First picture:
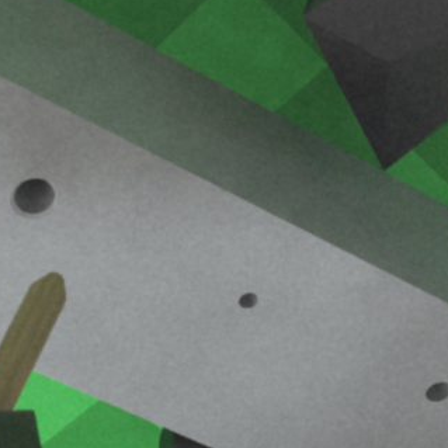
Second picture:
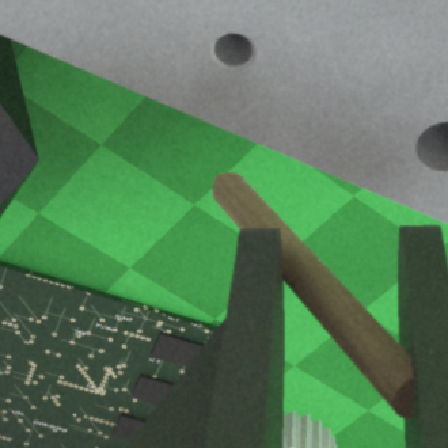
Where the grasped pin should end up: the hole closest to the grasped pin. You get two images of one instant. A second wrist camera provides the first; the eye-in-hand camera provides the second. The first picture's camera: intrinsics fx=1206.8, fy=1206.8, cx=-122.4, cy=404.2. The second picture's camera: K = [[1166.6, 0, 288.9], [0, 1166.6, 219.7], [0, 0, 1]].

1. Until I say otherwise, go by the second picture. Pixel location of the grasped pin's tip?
[221, 181]

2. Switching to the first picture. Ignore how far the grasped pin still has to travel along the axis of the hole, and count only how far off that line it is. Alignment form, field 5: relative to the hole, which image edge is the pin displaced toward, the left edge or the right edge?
Right edge

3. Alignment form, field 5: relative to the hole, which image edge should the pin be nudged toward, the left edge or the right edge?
Left edge

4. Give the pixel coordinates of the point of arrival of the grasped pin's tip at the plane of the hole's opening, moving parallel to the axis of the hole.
[37, 172]

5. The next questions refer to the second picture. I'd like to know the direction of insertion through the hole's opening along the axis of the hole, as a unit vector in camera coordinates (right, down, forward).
[0.02, -0.64, 0.77]

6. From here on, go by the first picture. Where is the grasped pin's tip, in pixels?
[55, 278]

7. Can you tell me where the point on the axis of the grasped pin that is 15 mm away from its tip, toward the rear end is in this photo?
[6, 377]

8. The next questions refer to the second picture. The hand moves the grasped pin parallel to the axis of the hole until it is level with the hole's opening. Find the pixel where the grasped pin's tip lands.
[233, 74]

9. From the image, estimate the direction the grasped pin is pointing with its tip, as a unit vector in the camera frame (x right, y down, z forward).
[-0.38, -0.40, 0.83]

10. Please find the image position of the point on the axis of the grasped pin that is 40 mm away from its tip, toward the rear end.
[367, 343]

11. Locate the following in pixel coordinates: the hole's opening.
[233, 51]

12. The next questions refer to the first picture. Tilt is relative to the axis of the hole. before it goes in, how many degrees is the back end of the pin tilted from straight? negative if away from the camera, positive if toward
-8°

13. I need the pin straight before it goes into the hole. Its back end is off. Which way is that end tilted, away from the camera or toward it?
Away from the camera.

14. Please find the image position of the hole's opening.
[34, 198]

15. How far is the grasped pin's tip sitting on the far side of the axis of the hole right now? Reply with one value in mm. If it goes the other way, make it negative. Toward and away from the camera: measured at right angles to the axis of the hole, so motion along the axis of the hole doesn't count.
-3.5

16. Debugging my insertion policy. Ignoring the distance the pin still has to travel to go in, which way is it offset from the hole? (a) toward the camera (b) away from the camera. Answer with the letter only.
a

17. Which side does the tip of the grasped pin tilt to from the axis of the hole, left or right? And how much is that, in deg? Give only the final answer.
Right, 26 degrees

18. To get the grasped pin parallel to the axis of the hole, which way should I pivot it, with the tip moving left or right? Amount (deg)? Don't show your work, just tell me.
Left, 26 degrees

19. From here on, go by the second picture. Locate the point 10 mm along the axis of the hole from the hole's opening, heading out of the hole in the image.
[228, 93]

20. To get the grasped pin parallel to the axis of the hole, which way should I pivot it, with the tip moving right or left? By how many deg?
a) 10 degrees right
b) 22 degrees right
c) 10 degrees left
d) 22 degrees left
b
